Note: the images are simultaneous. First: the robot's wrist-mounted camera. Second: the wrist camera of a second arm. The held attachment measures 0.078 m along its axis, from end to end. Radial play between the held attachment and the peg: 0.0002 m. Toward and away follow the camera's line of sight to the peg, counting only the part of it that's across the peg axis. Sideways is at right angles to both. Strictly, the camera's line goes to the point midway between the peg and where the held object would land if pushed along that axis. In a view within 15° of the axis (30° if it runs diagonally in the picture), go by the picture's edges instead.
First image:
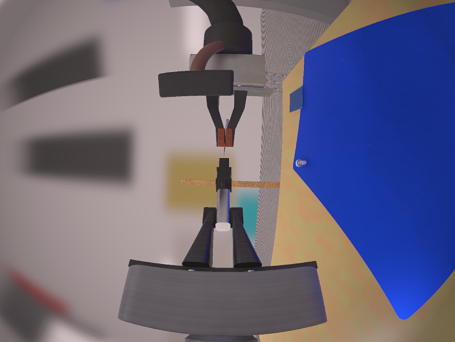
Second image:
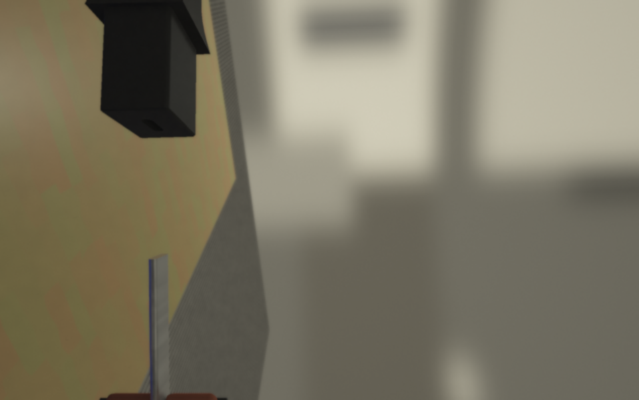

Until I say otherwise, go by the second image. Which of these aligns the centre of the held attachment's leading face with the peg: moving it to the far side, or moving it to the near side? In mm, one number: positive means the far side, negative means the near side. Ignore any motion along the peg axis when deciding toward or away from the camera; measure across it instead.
-1

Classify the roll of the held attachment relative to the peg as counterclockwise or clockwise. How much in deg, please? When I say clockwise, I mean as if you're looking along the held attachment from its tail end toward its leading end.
counterclockwise, 0.7°

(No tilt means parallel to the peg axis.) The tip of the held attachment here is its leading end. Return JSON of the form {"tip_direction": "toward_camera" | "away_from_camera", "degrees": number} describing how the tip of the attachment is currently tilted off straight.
{"tip_direction": "toward_camera", "degrees": 9.1}

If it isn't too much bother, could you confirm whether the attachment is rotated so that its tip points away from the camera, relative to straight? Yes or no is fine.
No

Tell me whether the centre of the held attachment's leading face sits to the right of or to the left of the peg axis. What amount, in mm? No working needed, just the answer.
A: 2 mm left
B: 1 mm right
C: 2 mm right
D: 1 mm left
D
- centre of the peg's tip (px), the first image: (224, 153)
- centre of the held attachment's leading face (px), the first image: (224, 163)
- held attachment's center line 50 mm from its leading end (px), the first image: (223, 199)
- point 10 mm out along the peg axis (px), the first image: (223, 157)
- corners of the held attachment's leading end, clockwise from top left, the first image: (219, 157), (229, 157), (229, 168), (219, 168)
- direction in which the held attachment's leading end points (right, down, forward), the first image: [0.00, -0.64, 0.77]
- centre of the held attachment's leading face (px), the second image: (152, 125)
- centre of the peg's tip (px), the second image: (158, 256)
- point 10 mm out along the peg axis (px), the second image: (158, 194)
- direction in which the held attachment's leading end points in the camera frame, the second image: [0.03, 0.99, -0.13]
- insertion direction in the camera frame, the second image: [0.00, 1.00, 0.03]
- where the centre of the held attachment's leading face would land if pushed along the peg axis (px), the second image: (153, 255)
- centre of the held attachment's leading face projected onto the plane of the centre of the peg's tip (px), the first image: (225, 154)

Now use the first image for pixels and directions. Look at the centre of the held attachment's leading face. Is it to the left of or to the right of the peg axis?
right

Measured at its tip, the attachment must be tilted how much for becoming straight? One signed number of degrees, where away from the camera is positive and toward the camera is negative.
+9.0°
